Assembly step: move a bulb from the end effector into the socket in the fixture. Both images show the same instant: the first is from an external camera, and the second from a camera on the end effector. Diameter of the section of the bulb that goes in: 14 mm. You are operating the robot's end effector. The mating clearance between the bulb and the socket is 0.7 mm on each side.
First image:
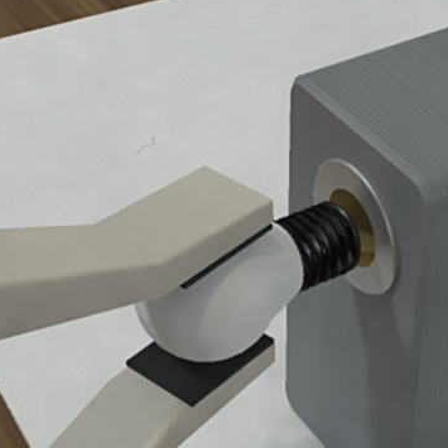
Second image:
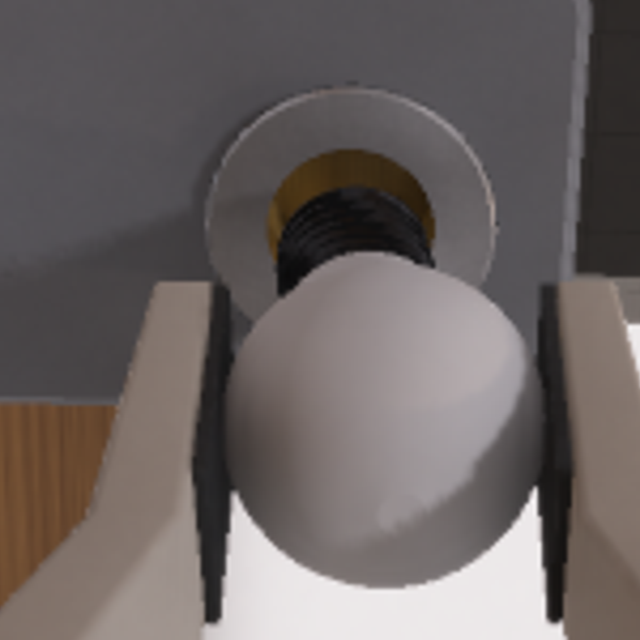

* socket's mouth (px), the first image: (351,228)
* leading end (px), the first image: (337,236)
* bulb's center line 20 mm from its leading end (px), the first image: (250,270)
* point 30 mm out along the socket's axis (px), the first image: (209,284)
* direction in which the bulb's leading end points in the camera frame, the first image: [0.75, -0.25, 0.60]
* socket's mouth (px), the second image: (350,229)
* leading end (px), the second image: (351,252)
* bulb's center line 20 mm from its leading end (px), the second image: (372,362)
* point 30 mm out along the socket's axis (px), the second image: (340,358)
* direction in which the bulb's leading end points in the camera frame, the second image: [-0.11, -0.44, 0.89]
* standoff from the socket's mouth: 3.6 mm
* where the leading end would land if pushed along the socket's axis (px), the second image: (352,239)
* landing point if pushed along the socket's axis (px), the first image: (354,229)
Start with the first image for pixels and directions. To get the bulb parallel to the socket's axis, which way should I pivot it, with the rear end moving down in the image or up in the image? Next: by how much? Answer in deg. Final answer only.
0.2° down
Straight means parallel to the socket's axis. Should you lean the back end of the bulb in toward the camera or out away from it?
away
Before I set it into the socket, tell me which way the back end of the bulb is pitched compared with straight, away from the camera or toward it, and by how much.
Toward the camera by 9.0°
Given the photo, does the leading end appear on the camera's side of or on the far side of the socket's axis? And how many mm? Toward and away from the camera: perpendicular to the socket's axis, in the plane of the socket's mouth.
0.8 mm to the camera's side
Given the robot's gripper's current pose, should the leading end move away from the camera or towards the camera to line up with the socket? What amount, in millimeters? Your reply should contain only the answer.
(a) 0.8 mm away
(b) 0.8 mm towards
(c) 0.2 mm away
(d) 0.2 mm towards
a
